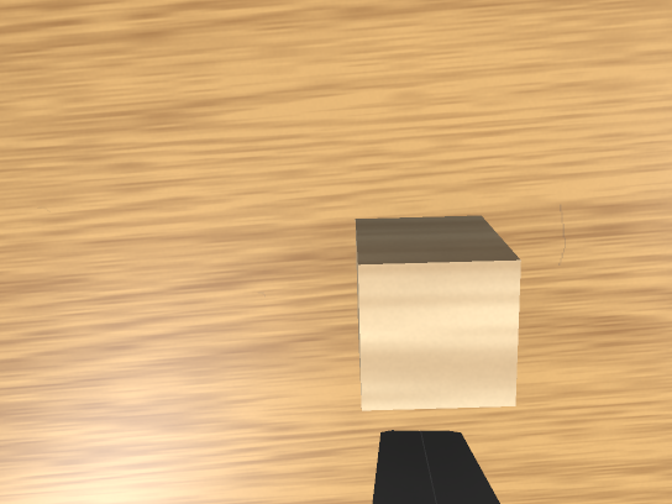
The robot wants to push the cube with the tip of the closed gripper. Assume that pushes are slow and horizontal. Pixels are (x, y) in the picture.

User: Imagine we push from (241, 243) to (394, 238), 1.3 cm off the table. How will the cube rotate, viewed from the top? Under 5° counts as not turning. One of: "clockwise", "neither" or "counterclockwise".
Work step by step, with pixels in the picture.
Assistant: In the picture, it goes mostly right.
The center of mass is at (427, 303).
The push's line passes above the center of mass.
Pushing right, above the center of mass, turns it clockwise.
Answer: clockwise
